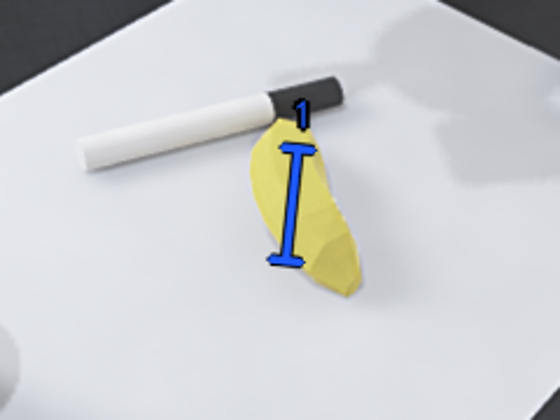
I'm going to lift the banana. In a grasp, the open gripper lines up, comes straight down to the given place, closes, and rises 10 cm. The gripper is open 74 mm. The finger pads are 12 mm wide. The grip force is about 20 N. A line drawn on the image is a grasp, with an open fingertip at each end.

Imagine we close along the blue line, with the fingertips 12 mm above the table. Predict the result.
A finger hits the banana on the way in.
